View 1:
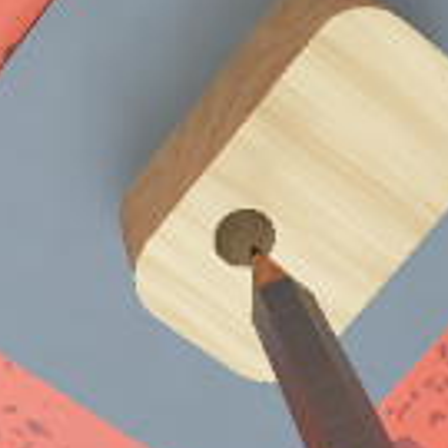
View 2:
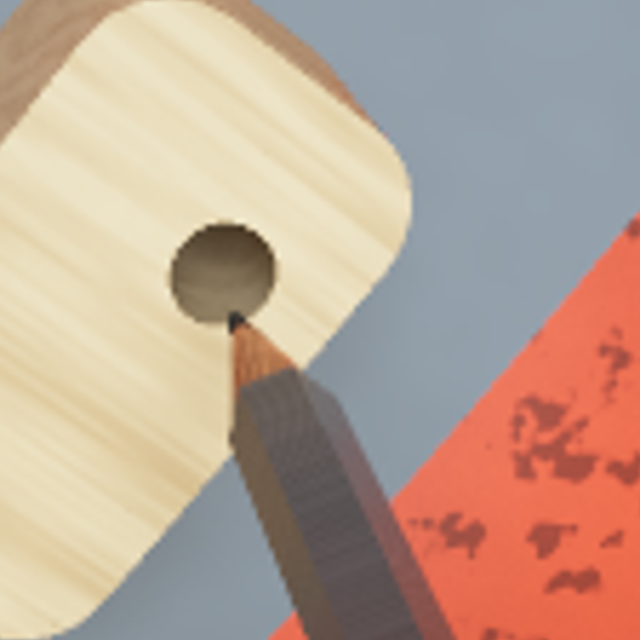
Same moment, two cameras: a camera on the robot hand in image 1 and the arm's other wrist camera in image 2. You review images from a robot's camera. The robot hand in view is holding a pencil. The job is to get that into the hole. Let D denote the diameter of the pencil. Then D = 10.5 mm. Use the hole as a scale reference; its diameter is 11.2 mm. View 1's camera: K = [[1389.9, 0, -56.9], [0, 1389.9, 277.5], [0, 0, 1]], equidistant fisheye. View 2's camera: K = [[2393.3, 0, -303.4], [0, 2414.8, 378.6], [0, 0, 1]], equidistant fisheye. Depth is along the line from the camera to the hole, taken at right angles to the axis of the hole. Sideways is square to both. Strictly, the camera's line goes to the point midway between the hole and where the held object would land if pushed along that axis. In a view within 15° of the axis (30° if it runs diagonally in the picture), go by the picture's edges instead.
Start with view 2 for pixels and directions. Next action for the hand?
Shift the pencil 0.7 mm right and 1.0 mm to the near side. Then push it straight in.
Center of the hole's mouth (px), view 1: (244, 238)
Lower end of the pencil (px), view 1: (253, 248)
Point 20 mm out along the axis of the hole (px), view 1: (266, 285)
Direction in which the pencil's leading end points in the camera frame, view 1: [0.02, -0.39, 0.92]
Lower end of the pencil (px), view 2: (235, 316)
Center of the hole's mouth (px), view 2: (223, 275)
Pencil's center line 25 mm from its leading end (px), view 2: (285, 426)
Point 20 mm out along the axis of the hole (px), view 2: (261, 353)
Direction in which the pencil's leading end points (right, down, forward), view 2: [0.02, -0.41, 0.91]
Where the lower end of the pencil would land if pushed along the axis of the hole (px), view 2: (220, 286)
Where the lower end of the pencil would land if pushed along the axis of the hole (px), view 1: (245, 231)
